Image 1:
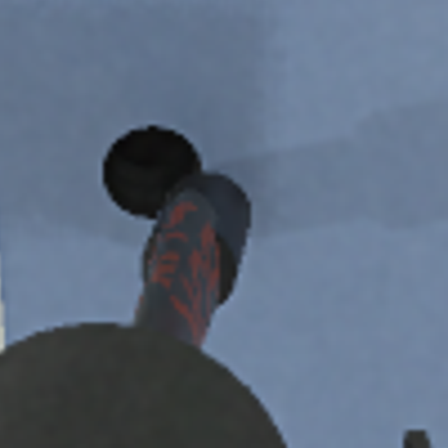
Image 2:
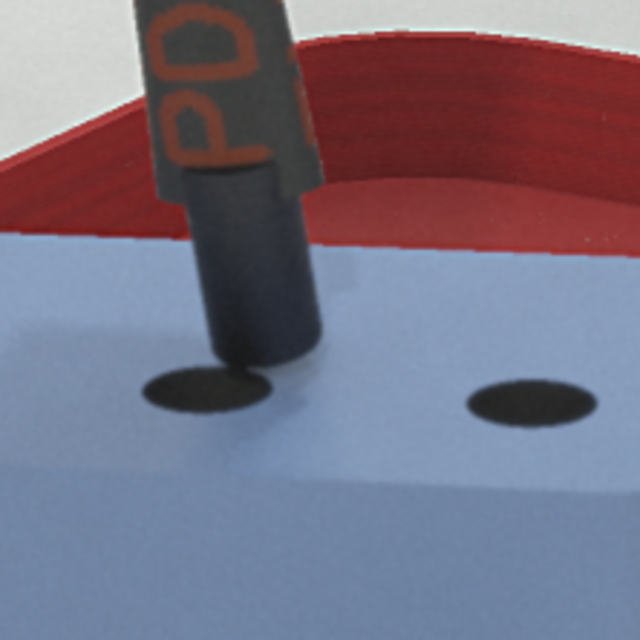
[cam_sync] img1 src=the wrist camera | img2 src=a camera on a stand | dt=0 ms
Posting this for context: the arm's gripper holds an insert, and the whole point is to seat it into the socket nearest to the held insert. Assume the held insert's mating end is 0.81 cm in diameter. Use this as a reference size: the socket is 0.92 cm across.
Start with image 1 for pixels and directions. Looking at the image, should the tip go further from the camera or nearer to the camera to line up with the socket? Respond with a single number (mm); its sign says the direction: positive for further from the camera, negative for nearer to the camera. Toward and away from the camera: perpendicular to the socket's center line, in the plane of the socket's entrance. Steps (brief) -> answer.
Image 1: tip at (207, 212), socket at (152, 173)
Image 2: tip at (267, 342), socket at (207, 389)
Let g be the gap along the axis, d the offset away from image 1's camera, and s the offset to the right in image 1
s ≈ 4.8 mm
In image 1 it looks 3.7 mm out along the axis: 0.39 g + 0.92 d - 0.04 s = 3.7
In image 2 it looks 3.1 mm out along the axis: 0.93 g - 0.07 d + 0.36 s = 3.1
Solving: g = 1.7 mm, d = 3.5 mm
Answer: -3.5

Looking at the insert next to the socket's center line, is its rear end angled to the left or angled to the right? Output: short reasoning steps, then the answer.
Tip at (207, 212)
30 mm back along its center line: (165, 337)
If it were straight, that would be at (223, 377)
The difference has a component of 55.2 px to the left
At about 13.47 px/mm, that's 55.2 / 13.47 = 4.1 mm
Its rear end leans asin(4.1 / 30) = 8° that way, so its tip points to the right
Answer: Left

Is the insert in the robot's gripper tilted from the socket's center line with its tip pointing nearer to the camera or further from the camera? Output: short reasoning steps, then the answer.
Tip at (207, 212)
30 mm back along its center line: (165, 337)
If it were straight, that would be at (223, 377)
The difference has a component of 39.8 px nearer to the camera
At about 11.91 px/mm, that's 39.8 / 11.91 = 3.3 mm
Its rear end leans asin(3.3 / 30) = 6° that way, so its tip points further from the camera
Answer: Further
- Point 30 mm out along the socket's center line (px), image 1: (155, 328)
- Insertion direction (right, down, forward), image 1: [0.05, -0.34, 0.94]
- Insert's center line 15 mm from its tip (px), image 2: (234, 152)
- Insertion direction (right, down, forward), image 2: [0.01, 0.97, 0.26]
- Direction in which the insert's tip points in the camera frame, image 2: [0.13, 0.92, 0.37]
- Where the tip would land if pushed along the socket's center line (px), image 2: (268, 366)
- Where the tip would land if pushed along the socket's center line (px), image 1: (207, 204)
